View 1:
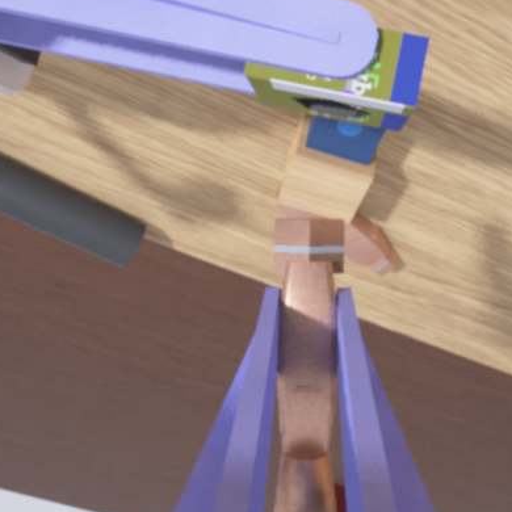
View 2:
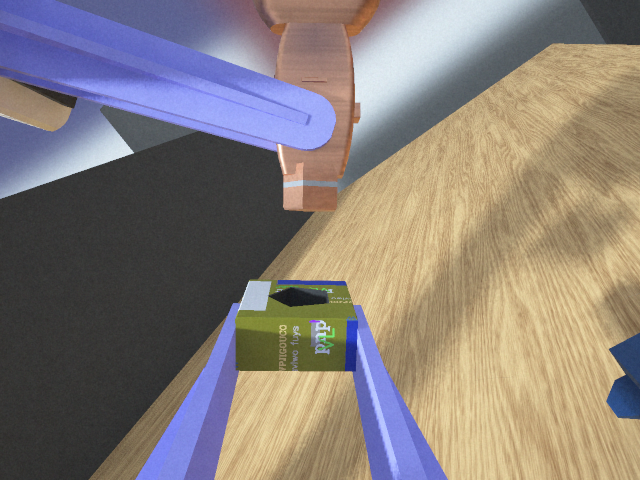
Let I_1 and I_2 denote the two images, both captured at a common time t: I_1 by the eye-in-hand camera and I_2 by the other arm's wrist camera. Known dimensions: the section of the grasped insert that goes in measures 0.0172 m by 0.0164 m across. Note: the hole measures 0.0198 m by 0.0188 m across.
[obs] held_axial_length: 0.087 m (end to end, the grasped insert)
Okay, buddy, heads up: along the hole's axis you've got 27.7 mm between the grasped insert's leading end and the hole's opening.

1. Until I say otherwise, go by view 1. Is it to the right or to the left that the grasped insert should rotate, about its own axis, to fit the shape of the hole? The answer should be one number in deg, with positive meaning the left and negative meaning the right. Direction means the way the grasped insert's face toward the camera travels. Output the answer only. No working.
2
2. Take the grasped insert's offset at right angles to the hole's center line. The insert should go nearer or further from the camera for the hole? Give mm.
Nearer, 3.0 mm.
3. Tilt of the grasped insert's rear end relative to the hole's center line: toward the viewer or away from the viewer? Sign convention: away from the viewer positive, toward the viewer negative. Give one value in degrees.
-1
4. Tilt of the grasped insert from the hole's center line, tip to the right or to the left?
left
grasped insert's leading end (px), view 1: [309, 218]
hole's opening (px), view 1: [331, 107]
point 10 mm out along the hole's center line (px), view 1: [323, 147]
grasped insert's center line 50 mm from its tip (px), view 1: [306, 420]
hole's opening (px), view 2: [300, 296]
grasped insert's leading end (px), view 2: [312, 210]
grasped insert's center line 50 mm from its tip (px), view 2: [315, 46]
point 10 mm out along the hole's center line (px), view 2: [301, 266]
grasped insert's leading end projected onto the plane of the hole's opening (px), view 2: [310, 296]
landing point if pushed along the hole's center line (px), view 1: [331, 110]
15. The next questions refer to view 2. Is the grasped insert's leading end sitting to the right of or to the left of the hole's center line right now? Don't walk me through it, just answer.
right
